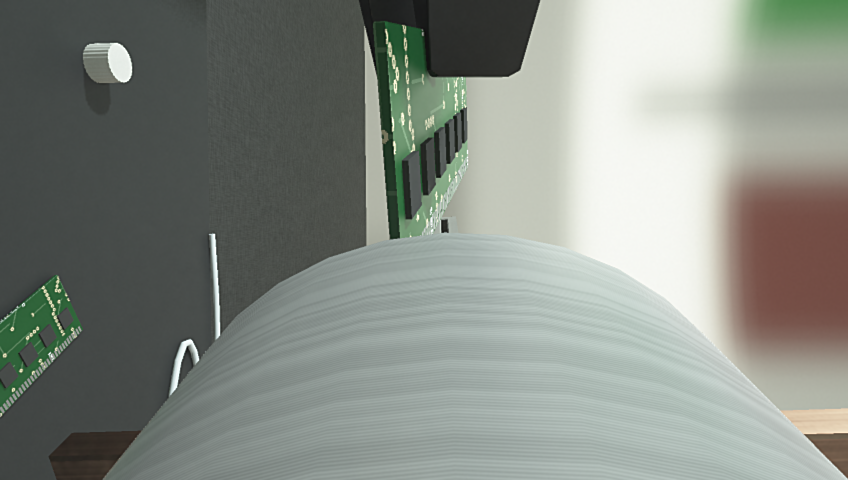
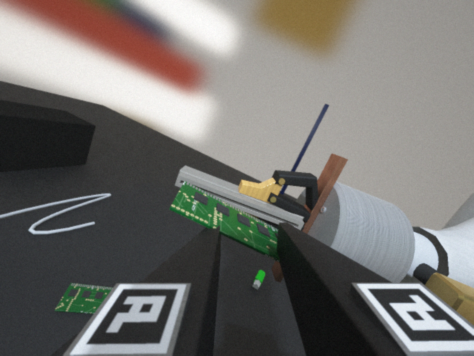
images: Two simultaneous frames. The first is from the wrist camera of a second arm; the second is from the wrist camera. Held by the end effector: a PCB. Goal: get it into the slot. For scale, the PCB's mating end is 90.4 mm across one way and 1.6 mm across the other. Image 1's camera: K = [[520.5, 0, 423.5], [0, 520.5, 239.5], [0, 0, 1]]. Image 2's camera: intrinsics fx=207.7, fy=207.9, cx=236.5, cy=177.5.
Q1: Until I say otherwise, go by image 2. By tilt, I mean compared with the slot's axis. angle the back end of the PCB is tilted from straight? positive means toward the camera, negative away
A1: -2°

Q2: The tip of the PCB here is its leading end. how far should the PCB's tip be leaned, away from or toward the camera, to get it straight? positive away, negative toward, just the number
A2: +2°

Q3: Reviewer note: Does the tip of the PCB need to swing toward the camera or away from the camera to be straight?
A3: The tip needs to swing 2° away from the camera.

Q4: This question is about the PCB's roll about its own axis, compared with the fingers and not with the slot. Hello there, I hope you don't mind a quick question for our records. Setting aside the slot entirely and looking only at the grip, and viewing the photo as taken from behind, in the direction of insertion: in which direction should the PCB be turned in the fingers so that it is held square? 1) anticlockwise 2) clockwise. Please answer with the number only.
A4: 1

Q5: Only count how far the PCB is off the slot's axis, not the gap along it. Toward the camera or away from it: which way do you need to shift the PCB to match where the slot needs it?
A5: Toward

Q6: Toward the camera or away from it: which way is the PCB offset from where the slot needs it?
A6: Away

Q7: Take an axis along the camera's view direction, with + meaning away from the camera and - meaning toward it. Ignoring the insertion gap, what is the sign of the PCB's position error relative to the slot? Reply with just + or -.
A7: +

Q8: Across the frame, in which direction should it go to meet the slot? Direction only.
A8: left

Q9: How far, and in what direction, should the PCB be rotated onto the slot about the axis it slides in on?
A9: 9 degrees counterclockwise

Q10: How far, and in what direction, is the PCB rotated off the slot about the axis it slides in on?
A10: 9 degrees clockwise

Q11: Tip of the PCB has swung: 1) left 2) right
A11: 1
